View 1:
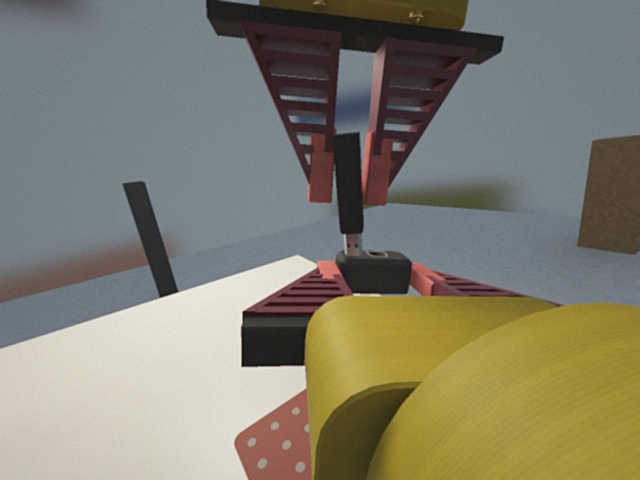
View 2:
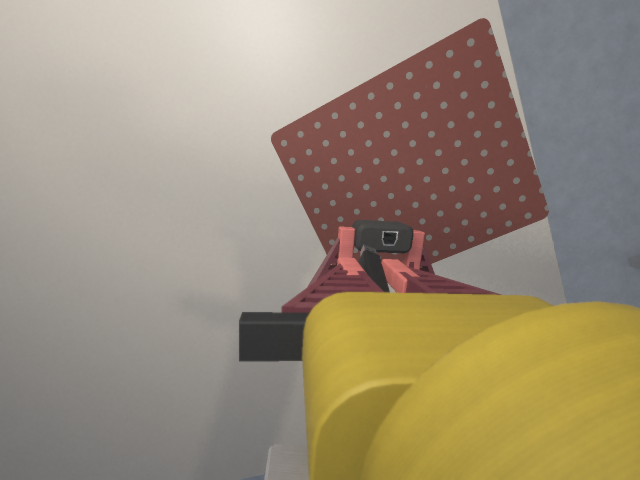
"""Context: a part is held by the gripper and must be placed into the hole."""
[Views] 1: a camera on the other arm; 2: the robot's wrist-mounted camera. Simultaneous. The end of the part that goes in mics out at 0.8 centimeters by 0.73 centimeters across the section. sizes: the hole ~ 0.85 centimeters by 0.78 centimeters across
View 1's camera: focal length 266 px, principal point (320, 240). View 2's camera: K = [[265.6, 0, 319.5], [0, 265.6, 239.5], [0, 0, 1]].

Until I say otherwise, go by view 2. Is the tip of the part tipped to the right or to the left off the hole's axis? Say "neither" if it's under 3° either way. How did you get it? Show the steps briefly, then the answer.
Tip at (367, 251)
30 mm back along its center line: (371, 274)
If it were straight, that would be at (383, 267)
The difference has a component of 10.7 px to the left
At about 1.88 px/mm, that's 10.7 / 1.88 = 5.7 mm
Its tail end leans asin(5.7 / 30) = 11° that way, so its tip points to the right
Answer: Right
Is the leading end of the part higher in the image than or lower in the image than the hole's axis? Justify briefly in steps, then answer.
Tip at (367, 251), hole at (389, 238)
Gap along the axis ≈ 2.8 mm
Pushed straight in, it lands at (365, 250)
Its miss has a component of 11.2 px toward the bottom of the picture
Scale that way ≈ 1.53 px/mm
Offset = 11.2 / 1.53 = 7.3 mm
Answer: Lower
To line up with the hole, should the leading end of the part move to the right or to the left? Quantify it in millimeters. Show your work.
Tip at (367, 251), hole at (389, 238)
Gap along the axis ≈ 2.8 mm
Pushed straight in, it lands at (365, 250)
Its miss has a component of 23.1 px to the left
Scale that way ≈ 1.53 px/mm
Offset = 23.1 / 1.53 = 15.1 mm
Answer: 15.1 mm right
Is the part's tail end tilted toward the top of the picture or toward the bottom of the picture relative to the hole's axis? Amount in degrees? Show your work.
Tip at (367, 251)
30 mm back along its center line: (371, 274)
If it were straight, that would be at (383, 267)
The difference has a component of 7.7 px toward the bottom of the picture
At about 1.83 px/mm, that's 7.7 / 1.83 = 4.2 mm
Its tail end leans asin(4.2 / 30) = 8° that way, so its tip points toward the top of the picture
Answer: 8° down
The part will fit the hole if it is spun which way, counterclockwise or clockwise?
counterclockwise
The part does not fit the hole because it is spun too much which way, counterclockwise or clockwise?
clockwise
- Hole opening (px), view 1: (377, 254)
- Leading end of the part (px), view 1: (353, 253)
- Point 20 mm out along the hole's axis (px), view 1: (381, 215)
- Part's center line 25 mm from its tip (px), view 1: (350, 202)
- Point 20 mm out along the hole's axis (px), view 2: (402, 246)
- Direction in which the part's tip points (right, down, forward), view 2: [0.09, -0.37, 0.93]
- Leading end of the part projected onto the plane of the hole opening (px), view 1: (353, 258)
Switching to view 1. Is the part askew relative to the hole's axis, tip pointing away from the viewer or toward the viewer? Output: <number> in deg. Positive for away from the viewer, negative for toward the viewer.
+12
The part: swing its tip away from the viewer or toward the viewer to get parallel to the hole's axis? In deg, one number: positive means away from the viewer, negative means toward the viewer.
-12
